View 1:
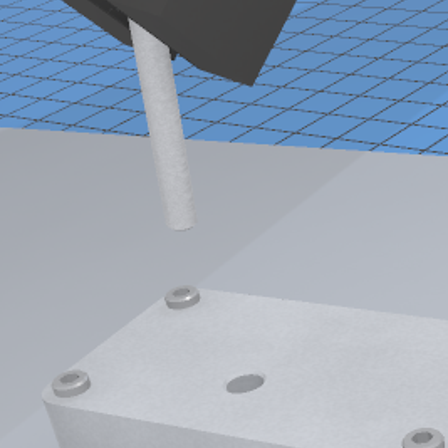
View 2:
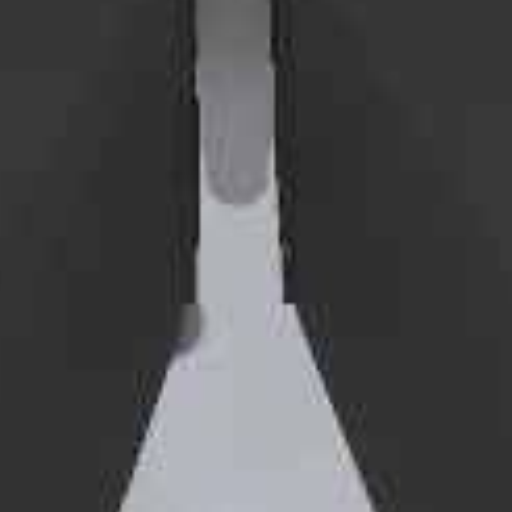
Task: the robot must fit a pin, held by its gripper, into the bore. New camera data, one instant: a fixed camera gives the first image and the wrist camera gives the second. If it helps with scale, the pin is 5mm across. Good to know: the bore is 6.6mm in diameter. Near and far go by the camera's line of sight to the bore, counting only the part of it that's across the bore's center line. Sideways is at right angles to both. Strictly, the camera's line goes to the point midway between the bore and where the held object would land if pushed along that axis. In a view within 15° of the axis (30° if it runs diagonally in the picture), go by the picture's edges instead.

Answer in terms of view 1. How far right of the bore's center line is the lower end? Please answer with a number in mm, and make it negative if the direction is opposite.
-3.3
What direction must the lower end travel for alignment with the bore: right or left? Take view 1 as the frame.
right
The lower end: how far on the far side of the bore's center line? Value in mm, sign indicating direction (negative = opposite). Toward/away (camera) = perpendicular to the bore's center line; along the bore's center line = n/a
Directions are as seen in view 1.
-0.8
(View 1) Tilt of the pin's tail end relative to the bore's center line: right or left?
right
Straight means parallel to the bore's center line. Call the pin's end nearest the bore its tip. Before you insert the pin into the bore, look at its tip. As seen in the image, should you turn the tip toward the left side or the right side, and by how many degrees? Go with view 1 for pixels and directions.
The right side, 4 degrees
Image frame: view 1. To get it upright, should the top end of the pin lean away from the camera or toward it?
away
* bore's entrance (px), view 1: (244, 381)
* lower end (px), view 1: (182, 224)
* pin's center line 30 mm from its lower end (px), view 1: (151, 49)
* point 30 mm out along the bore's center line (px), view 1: (203, 224)
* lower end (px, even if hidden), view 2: (237, 178)
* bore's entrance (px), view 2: (166, 319)
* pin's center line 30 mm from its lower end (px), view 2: (233, 20)
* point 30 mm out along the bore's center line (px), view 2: (217, 220)
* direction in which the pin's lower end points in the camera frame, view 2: [0.02, 0.51, 0.86]
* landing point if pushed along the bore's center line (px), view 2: (182, 285)
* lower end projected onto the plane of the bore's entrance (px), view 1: (226, 388)
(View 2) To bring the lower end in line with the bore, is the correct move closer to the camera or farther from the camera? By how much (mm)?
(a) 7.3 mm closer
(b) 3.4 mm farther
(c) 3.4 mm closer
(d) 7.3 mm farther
c
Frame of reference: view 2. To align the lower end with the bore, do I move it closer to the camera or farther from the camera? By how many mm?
closer, 3.4 mm
